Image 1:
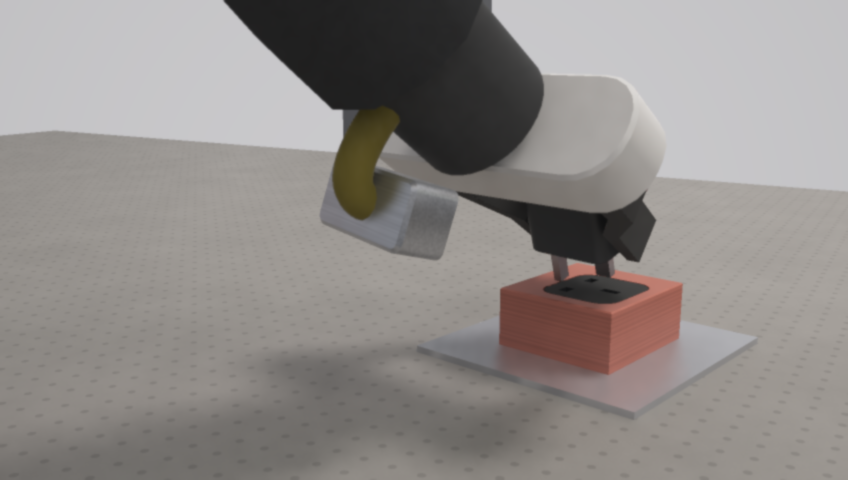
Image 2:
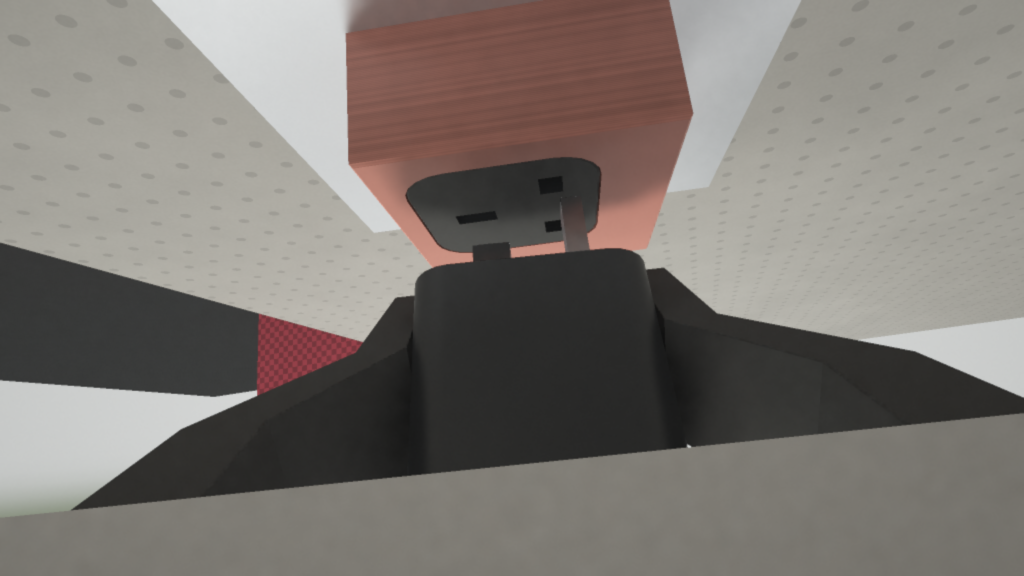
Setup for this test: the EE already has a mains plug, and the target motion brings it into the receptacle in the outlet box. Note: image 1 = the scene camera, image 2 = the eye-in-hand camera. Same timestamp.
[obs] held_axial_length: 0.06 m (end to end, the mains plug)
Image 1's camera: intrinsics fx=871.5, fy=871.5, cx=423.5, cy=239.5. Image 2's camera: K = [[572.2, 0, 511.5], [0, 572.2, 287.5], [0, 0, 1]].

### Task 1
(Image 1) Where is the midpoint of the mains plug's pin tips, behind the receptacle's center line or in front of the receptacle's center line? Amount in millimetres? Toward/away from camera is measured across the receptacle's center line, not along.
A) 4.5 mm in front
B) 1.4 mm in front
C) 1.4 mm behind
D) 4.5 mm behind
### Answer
C
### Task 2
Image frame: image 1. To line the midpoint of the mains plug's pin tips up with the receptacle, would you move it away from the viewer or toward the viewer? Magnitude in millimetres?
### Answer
1.4 mm toward
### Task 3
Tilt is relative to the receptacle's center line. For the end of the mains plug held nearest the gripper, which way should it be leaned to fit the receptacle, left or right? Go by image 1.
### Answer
right
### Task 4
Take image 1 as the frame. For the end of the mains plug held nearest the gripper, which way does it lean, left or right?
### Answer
left
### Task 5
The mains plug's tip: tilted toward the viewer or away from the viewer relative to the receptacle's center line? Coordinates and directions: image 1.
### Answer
away
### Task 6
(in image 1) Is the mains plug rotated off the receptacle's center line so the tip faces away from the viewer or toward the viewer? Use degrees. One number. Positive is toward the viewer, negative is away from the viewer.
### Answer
-15
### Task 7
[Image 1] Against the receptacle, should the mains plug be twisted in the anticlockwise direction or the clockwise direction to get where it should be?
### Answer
anticlockwise
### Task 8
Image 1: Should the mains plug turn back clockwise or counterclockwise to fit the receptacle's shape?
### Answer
counterclockwise
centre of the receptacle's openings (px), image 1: (596,288)
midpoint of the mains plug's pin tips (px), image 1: (592,271)
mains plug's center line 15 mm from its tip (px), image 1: (588,243)
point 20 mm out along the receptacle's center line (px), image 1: (598,247)
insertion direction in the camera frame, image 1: [0.00, 0.98, 0.22]
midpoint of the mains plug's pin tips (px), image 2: (526,244)
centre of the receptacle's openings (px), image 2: (510,213)
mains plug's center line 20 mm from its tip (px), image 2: (533,324)
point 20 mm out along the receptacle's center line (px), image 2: (519,300)
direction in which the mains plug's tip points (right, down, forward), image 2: [-0.06, -0.83, 0.55]
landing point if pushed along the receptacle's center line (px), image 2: (522,211)
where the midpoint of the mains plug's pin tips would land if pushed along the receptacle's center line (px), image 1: (591,287)
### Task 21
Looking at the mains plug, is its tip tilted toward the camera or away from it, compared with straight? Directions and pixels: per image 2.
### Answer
away
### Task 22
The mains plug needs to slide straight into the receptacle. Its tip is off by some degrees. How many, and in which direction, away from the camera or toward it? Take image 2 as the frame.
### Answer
18 degrees, away from the camera.
